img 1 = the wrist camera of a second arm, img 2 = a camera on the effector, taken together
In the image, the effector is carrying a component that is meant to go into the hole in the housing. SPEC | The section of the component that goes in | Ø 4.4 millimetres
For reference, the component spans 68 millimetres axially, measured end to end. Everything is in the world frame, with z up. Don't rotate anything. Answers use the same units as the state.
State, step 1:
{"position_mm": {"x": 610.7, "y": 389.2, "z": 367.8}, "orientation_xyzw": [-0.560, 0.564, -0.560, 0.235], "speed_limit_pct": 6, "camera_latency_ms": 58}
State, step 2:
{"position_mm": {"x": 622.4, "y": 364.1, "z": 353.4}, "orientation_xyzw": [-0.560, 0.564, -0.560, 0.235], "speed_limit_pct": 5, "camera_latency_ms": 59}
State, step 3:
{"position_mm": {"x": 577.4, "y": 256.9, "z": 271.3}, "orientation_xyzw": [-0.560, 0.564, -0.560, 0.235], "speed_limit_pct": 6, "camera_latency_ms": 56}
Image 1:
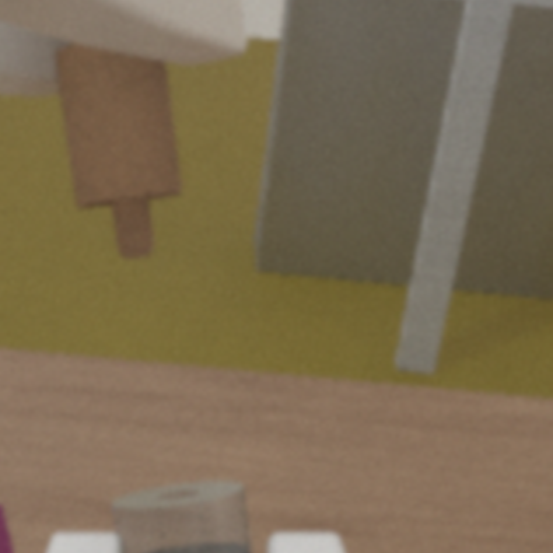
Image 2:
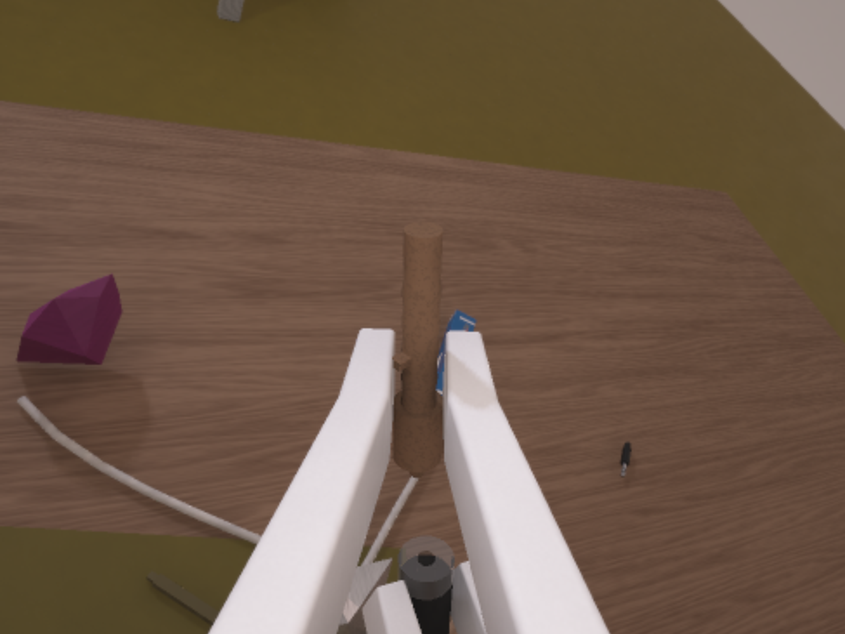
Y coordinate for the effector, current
256.9 mm
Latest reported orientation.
[-0.560, 0.564, -0.560, 0.235]
